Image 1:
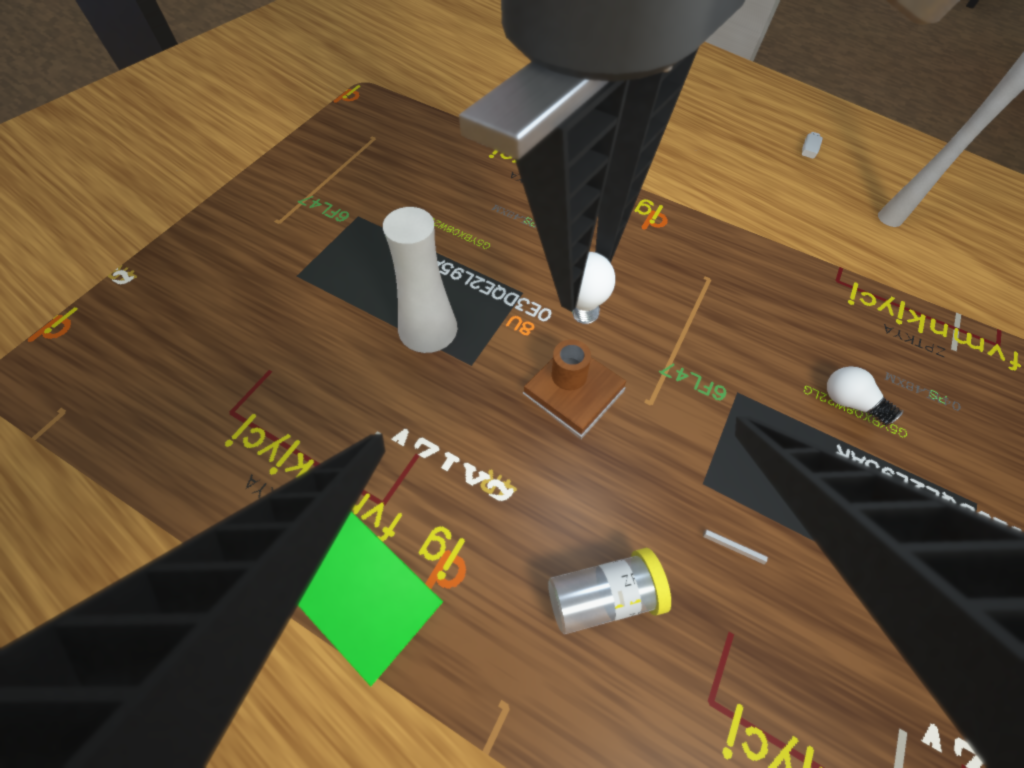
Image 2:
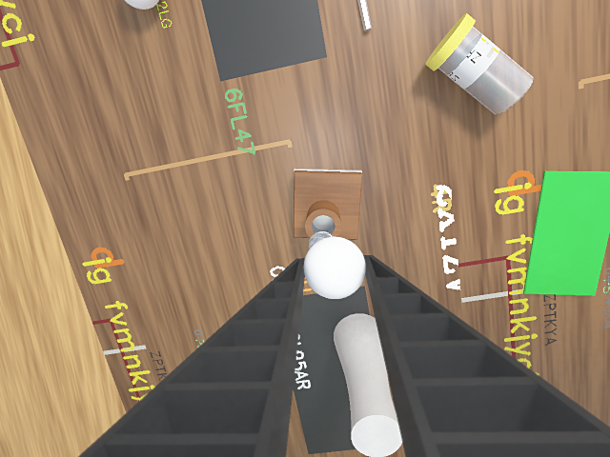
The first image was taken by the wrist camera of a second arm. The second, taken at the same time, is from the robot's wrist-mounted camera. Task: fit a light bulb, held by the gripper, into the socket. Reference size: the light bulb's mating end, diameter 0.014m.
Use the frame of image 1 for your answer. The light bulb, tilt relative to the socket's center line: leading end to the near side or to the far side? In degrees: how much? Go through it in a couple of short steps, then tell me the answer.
If it were straight, the light bulb would be seen about 41° from end-on
It's seen about 30° from end-on
Its tail end leans 41 - 30 = 11° to the near side, so its leading end points to the far side
Final answer: far side, 11 degrees

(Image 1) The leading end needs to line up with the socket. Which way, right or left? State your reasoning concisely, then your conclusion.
Leading end at (585, 313), socket at (572, 354)
Gap along the axis ≈ 40.8 mm
Pushed straight in, it lands at (578, 357)
Its miss has a component of 6.6 px right
Scale that way ≈ 1.69 px/mm
Offset = 6.6 / 1.69 = 3.9 mm
Final answer: left

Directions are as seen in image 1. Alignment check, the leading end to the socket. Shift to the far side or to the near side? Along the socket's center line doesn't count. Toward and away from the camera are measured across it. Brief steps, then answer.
Image 1: leading end at (585, 313), socket at (572, 354)
Image 2: leading end at (321, 243), socket at (323, 226)
Let g be the gap along the axis, d the offset away from image 1's camera, and s the offset to the right in image 1
s ≈ 3.9 mm
In image 1 it looks 22.4 mm out along the axis: 0.58 g + 0.81 d - 0.01 s = 22.4
In image 2 it looks -0.5 mm across the axis (right is positive): -0.87 d - 0.5 s = -0.5
Solving: g = 41.0 mm, d = -1.7 mm
Final answer: far side

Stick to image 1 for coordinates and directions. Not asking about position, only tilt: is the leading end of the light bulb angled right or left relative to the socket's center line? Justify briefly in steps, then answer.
Leading end at (585, 313)
30 mm back along its center line: (586, 280)
If it were straight, that would be at (592, 271)
The difference has a component of 4.3 px left
At about 2.14 px/mm, that's 4.3 / 2.14 = 2.0 mm
Its tail end leans asin(2.0 / 30) = 4° that way, so its leading end points right
Final answer: right
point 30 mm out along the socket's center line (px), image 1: (576, 322)
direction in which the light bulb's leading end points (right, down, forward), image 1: [0.12, 0.38, 0.92]
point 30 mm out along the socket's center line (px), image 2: (322, 244)
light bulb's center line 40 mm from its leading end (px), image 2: (339, 277)
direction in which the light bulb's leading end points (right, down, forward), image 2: [-0.13, -0.29, 0.95]
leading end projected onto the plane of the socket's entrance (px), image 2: (322, 220)
